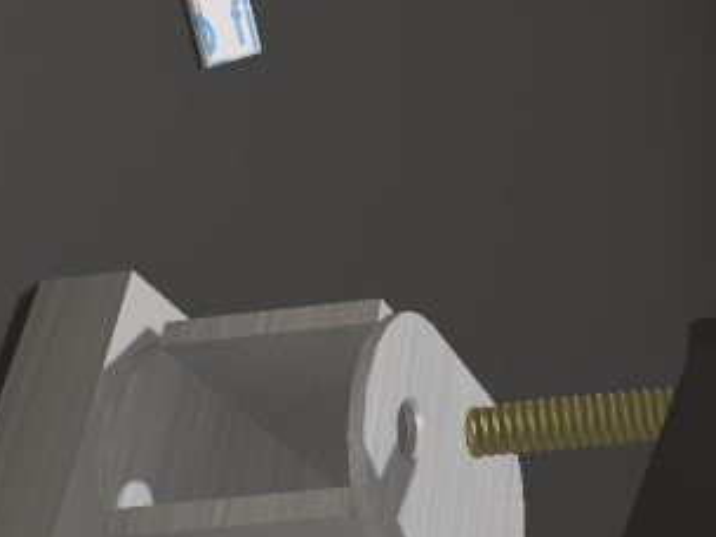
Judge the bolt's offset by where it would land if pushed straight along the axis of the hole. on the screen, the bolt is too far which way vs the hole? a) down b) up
a
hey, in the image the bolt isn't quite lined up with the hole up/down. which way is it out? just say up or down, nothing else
down
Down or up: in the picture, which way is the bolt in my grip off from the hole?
down
